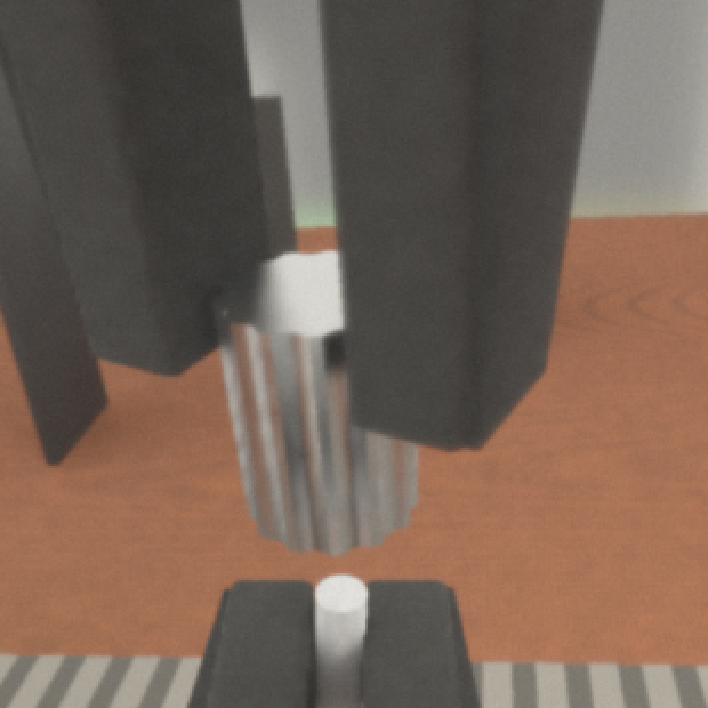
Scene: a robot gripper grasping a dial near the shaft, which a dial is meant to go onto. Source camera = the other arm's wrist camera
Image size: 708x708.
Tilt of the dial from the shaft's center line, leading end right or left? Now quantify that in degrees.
Right, 5 degrees

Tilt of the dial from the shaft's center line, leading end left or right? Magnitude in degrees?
Right, 5 degrees

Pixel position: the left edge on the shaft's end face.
(315, 592)

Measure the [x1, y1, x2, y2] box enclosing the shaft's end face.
[315, 575, 367, 612]

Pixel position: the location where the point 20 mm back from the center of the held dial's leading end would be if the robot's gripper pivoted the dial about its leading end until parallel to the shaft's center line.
(336, 329)

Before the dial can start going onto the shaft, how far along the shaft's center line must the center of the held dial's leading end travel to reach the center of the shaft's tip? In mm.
11.9 mm

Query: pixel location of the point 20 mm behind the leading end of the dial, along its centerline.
(316, 324)

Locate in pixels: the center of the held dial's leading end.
(333, 501)

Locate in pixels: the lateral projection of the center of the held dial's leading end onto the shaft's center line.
(343, 512)

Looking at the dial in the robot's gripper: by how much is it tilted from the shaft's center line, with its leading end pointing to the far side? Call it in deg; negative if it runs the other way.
-3

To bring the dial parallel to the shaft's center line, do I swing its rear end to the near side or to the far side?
Near side

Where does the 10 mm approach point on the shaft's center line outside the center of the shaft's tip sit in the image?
(343, 526)

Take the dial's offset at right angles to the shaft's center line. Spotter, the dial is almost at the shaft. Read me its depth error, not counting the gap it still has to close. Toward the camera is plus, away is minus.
-1.8 mm

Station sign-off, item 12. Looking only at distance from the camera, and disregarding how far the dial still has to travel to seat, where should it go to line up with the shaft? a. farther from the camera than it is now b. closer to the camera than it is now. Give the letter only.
b

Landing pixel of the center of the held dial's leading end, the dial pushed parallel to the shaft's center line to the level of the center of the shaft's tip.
(332, 582)

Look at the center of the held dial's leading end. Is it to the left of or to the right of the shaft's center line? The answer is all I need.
Left

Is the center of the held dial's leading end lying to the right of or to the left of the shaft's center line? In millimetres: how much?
Left, 1.1 mm

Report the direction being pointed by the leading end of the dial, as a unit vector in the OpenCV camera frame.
[0.04, 0.75, 0.66]

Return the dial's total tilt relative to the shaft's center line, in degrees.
6 degrees
